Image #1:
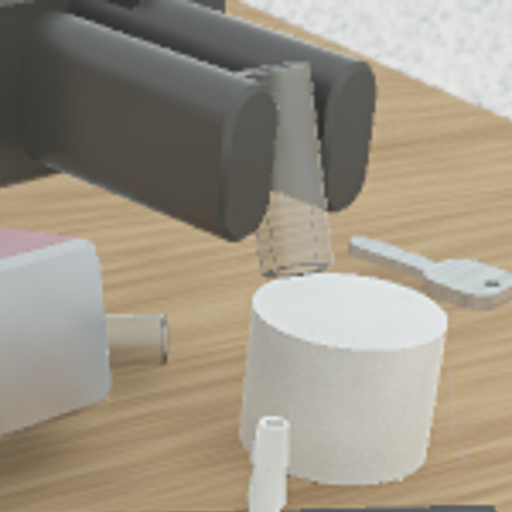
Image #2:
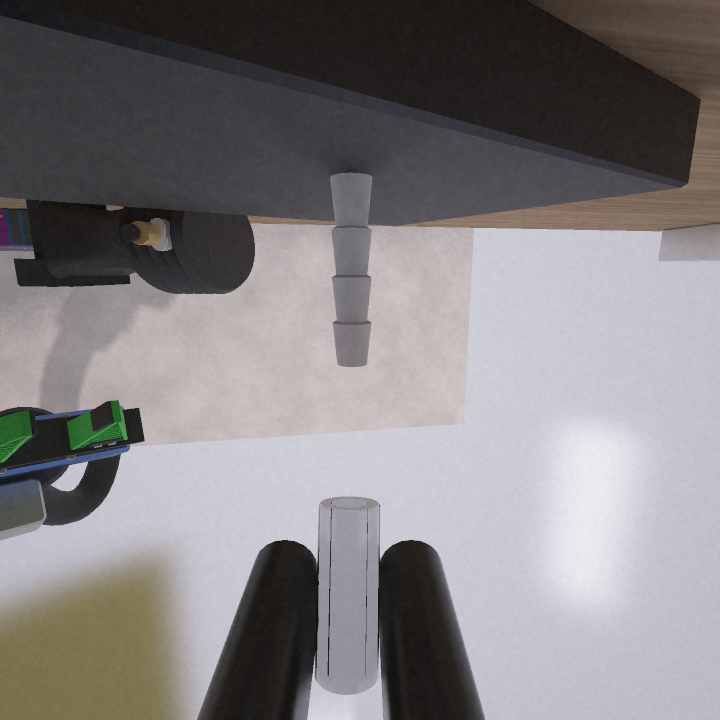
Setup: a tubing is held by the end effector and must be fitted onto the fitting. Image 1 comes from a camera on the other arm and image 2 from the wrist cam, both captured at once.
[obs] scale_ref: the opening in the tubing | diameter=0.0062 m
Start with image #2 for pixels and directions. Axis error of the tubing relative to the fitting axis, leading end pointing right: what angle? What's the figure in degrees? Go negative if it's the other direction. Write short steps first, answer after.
Leading end at [349, 502]
20 mm back along its center line: [347, 628]
If it were straight, that would be at [350, 605]
The difference has a component of 2.7 px left
At about 5.9 px/mm, that's 2.7 / 5.9 = 0.5 mm
Its back end leans asin(0.5 / 20) = 1° that way, so its leading end points right
Answer: +1
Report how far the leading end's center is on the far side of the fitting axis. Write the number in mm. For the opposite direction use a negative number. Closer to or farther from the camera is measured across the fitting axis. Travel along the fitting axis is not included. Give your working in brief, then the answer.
Image #2: leading end at [349, 502], fitting at [352, 363]
Image #1: leading end at [296, 270], fitting at [274, 423]
Let g be the gap along the axis, d the offset away from image #2's camera, and s the offset to the right in image #2
s ≈ -0.5 mm
In image #2 it looks 23.2 mm out along the axis: 0.98 g - 0.21 d = 23.2
In image #1 it looks 0.7 mm across the axis (right is positive): 0.76 d + 0.65 s = 0.7
Solving: g = 24.0 mm, d = 1.3 mm
Answer: +1.3
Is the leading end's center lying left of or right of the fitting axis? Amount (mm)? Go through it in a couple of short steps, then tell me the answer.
Leading end at [349, 502], fitting at [352, 363]
Gap along the axis ≈ 24.0 mm
Pushed straight on, it lands at [348, 361]
Its miss has a component of 3.4 px left
Scale that way ≈ 6.53 px/mm
Offset = 3.4 / 6.53 = 0.5 mm
Answer: Left, 0.5 mm
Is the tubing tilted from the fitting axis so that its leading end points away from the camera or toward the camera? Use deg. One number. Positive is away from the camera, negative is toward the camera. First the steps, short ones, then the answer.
Leading end at [349, 502]
20 mm back along its center line: [347, 628]
If it were straight, that would be at [350, 605]
The difference has a component of 27.5 px toward the camera
At about 4.64 px/mm, that's 27.5 / 4.64 = 5.9 mm
Its back end leans asin(5.9 / 20) = 17° that way, so its leading end points away from the camera
Answer: +17
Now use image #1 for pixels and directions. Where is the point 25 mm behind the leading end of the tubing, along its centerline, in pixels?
[273, 83]
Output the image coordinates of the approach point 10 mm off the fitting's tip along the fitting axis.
[281, 359]
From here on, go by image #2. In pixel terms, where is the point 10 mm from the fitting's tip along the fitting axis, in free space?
[352, 426]
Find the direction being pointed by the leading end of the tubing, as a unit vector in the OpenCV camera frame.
[0.02, -1.00, 0.09]
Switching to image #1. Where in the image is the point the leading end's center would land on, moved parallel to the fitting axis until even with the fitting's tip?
[278, 427]
